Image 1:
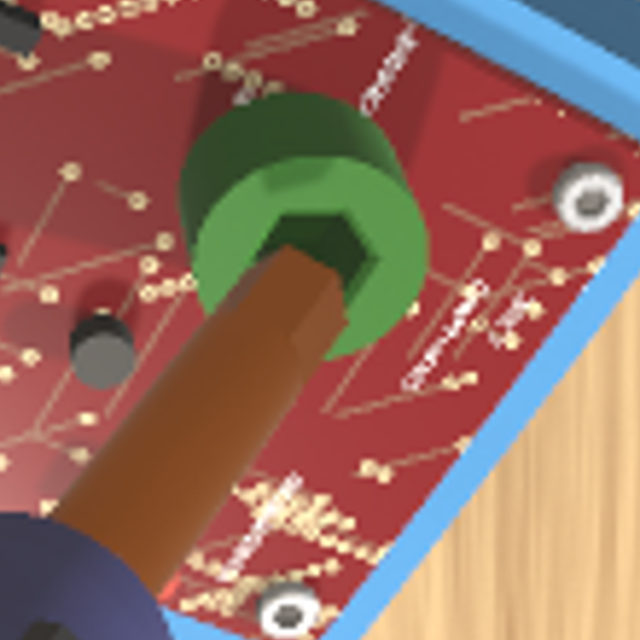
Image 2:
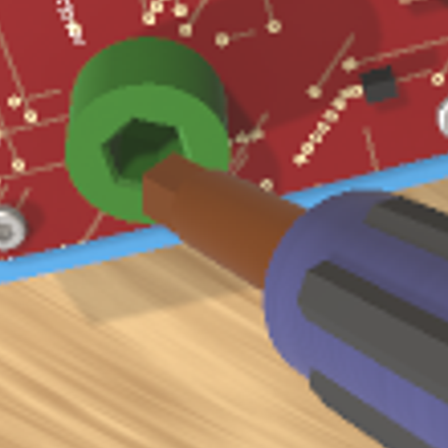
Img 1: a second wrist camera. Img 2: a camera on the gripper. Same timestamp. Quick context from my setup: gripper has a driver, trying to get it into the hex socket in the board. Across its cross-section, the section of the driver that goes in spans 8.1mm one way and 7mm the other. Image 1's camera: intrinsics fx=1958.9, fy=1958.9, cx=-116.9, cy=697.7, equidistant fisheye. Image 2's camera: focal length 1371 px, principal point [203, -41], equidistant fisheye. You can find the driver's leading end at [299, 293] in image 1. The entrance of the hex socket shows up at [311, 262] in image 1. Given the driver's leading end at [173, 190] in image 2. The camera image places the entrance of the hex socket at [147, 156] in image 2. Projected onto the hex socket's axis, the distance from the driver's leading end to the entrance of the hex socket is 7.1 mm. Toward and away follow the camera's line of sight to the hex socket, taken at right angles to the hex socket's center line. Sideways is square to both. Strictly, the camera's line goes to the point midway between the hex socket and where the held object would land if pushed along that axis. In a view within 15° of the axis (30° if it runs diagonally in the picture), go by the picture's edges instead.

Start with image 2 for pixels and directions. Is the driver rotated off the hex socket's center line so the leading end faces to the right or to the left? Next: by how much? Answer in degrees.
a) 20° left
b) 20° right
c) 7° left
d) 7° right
a

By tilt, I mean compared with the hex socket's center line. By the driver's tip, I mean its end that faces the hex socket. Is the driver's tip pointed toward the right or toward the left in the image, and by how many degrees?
Toward the left, 20°

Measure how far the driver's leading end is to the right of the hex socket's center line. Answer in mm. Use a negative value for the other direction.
2.7

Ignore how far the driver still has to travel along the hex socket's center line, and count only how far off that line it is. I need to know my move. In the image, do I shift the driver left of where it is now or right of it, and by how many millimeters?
Left of it, 2.7 mm

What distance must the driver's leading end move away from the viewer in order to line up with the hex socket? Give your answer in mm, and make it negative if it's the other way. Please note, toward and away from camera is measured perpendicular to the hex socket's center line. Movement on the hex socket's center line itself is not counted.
0.3

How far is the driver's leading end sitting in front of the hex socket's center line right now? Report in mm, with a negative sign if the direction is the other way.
0.3

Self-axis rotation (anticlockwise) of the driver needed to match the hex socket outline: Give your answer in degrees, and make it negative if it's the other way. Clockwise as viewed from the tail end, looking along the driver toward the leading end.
18

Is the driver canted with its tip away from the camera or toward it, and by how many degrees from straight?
Tip away from the camera, 22°

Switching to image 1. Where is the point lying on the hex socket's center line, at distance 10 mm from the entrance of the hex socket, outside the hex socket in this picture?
[334, 334]

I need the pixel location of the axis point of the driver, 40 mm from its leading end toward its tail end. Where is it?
[43, 634]

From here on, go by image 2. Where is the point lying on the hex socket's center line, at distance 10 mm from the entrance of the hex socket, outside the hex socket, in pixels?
[146, 208]

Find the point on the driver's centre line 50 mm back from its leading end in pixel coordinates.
[426, 325]

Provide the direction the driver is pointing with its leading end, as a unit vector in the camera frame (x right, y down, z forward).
[-0.38, -0.04, 0.93]

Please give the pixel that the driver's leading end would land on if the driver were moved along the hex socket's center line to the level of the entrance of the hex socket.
[172, 153]

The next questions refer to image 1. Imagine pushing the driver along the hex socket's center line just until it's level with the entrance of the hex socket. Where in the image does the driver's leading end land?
[283, 243]
